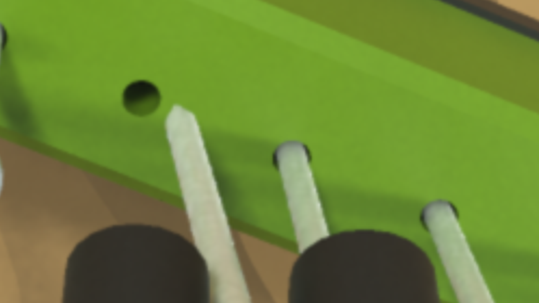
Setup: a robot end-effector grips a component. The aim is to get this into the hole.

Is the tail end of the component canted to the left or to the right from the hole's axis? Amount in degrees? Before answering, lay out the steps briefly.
Leading end at (175, 106)
30 mm back along its center line: (222, 272)
If it were straight, that would be at (196, 282)
The difference has a component of 26.5 px to the right
At about 14.55 px/mm, that's 26.5 / 14.55 = 1.8 mm
Its tail end leans asin(1.8 / 30) = 3° that way, so its leading end points to the left
Answer: Right, 3°
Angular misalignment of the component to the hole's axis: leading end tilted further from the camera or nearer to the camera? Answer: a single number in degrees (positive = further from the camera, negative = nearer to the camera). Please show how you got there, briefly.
Leading end at (175, 106)
30 mm back along its center line: (222, 272)
If it were straight, that would be at (196, 282)
The difference has a component of 7.3 px nearer to the camera
At about 13.13 px/mm, that's 7.3 / 13.13 = 0.6 mm
Its tail end leans asin(0.6 / 30) = 1° that way, so its leading end points further from the camera
Answer: 1
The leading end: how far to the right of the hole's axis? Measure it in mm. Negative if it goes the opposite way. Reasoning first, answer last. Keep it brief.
Leading end at (175, 106), hole at (141, 98)
Gap along the axis ≈ 6.5 mm
Pushed straight in, it lands at (172, 77)
Its miss has a component of 33.0 px to the right
Scale that way ≈ 11.06 px/mm
Offset = 33.0 / 11.06 = 3.0 mm
Answer: 3.0
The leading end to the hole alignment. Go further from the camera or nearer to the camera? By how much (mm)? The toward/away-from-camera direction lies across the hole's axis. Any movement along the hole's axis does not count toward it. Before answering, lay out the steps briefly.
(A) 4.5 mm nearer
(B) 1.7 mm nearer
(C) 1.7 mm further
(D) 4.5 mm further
Leading end at (175, 106), hole at (141, 98)
Gap along the axis ≈ 6.5 mm
Pushed straight in, it lands at (172, 77)
Its miss has a component of 17.9 px nearer to the camera
Scale that way ≈ 10.3 px/mm
Offset = 17.9 / 10.3 = 1.7 mm
Answer: C
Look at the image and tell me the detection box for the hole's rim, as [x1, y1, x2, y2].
[121, 80, 160, 116]
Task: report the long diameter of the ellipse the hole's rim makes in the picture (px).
39 px
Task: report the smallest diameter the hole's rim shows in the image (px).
36 px
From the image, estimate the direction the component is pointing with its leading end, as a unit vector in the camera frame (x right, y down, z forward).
[-0.06, -0.22, 0.97]
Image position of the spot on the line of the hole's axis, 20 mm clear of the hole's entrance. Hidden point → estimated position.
(148, 199)
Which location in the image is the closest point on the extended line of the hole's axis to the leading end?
(143, 128)
